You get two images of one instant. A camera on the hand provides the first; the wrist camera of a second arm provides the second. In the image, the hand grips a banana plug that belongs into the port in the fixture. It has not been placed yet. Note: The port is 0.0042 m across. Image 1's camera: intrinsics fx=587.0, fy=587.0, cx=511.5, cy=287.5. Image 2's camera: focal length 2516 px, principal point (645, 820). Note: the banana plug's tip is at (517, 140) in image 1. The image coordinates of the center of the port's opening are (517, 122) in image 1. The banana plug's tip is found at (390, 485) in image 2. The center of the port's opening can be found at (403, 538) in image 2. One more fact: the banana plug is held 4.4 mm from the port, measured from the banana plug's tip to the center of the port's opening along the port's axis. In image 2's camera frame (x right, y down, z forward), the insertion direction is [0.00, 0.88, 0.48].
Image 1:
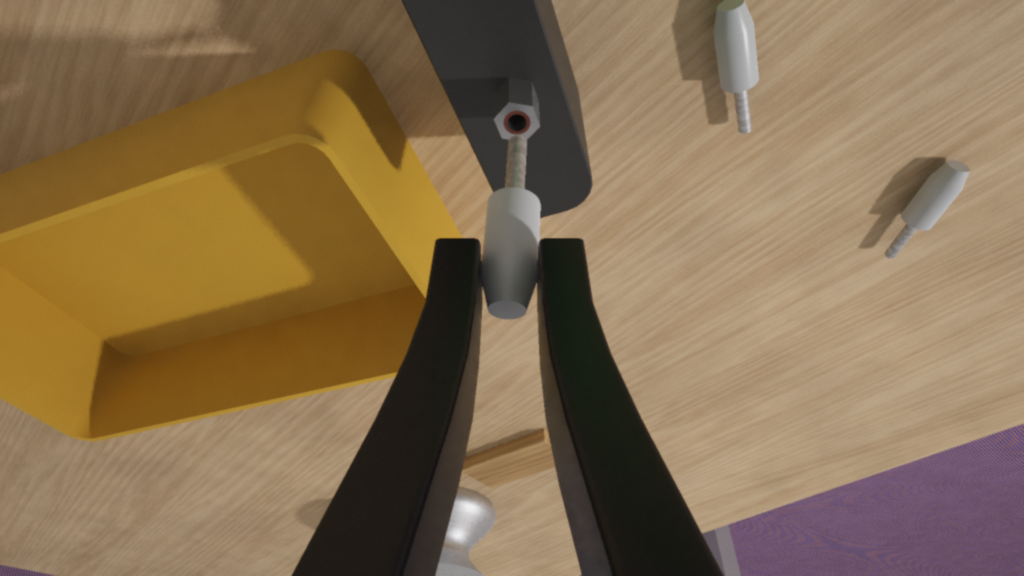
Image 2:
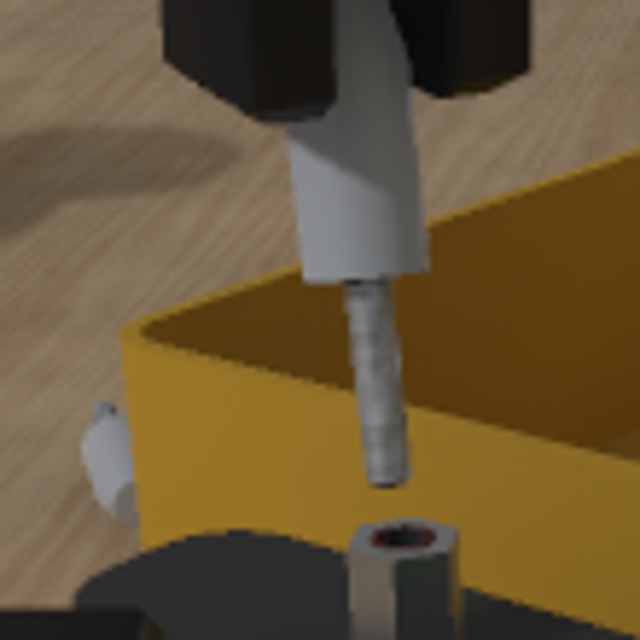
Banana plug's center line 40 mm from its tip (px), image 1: (507, 300)
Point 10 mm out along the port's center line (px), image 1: (517, 148)
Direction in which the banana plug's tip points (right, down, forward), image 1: [0.05, -0.85, 0.52]
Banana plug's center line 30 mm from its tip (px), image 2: (350, 126)
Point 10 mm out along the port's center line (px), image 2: (397, 428)
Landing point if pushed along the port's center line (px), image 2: (392, 533)
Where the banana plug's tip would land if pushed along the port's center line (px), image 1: (517, 129)
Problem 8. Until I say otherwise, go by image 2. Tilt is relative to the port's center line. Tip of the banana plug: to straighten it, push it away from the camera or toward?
Away
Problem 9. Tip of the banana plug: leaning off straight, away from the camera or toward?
Toward
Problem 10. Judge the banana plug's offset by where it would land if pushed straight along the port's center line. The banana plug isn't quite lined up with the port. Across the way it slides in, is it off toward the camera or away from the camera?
away
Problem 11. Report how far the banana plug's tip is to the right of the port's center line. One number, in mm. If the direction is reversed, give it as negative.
-0.9
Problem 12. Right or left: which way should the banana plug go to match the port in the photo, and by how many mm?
Right, 0.9 mm
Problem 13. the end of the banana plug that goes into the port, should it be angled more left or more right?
left
